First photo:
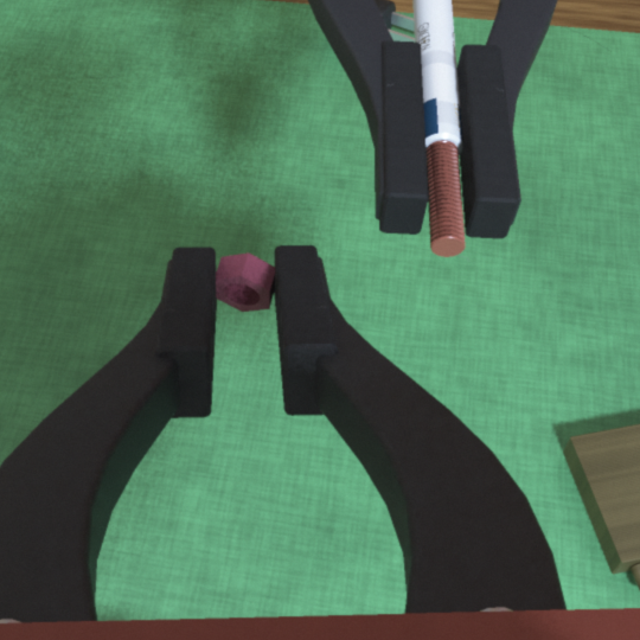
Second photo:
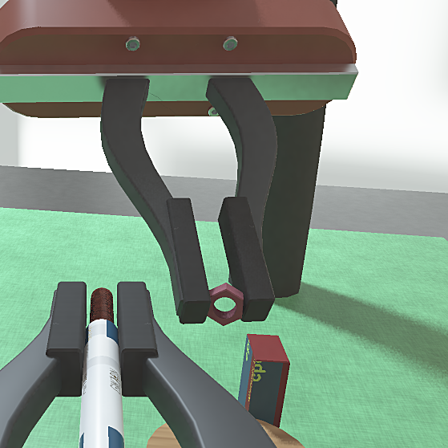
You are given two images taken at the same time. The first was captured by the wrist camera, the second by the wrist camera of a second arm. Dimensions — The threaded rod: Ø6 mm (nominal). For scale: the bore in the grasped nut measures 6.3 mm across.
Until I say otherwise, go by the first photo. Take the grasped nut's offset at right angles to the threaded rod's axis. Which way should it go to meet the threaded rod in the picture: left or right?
Right
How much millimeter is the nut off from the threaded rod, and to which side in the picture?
33.7 mm to the left
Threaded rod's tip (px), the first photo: (447, 247)
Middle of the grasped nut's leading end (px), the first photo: (249, 270)
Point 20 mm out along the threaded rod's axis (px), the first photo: (454, 350)
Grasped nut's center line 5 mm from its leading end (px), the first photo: (242, 294)
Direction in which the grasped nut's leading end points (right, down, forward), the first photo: [0.24, -0.79, 0.56]
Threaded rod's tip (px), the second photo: (101, 297)
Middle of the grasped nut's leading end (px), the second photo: (224, 308)
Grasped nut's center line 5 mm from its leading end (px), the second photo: (224, 301)
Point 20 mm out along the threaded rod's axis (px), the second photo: (101, 271)
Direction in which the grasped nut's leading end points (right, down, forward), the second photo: [-0.18, 0.36, -0.91]
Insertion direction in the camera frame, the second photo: [0.00, 0.37, -0.93]
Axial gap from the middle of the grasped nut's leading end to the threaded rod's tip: 3.6 mm
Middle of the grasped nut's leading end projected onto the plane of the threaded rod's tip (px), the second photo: (227, 313)
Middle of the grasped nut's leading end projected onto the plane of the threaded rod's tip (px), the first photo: (250, 253)
